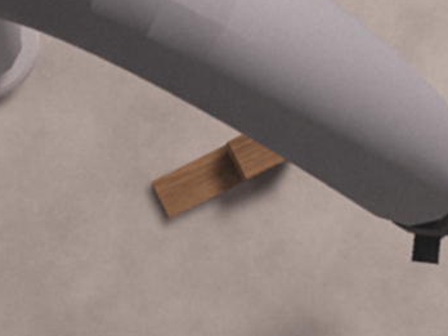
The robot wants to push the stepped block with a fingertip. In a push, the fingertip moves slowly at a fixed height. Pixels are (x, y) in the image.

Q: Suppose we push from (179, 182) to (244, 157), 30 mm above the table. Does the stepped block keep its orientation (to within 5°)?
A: Yes.
